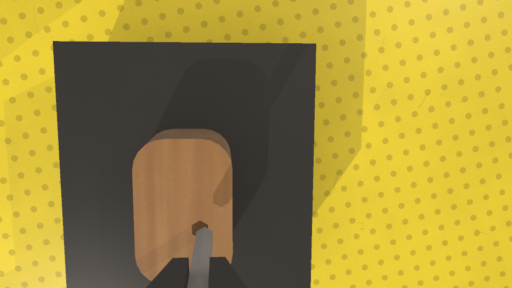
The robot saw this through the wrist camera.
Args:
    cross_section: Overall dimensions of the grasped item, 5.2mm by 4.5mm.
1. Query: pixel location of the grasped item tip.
(204, 235)

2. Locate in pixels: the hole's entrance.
(199, 229)

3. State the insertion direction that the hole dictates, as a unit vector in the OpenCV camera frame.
[-0.07, -0.15, 0.99]

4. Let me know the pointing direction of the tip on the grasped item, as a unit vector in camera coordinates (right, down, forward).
[-0.07, -0.15, 0.99]

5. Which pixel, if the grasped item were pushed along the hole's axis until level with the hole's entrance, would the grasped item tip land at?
(205, 225)

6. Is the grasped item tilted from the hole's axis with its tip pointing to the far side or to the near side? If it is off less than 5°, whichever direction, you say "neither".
neither

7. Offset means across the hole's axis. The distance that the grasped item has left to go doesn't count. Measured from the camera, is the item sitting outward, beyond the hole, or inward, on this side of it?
Inward

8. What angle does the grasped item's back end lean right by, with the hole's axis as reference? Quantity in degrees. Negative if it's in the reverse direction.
0

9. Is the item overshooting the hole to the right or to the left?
right

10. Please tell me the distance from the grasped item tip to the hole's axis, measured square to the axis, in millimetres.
2
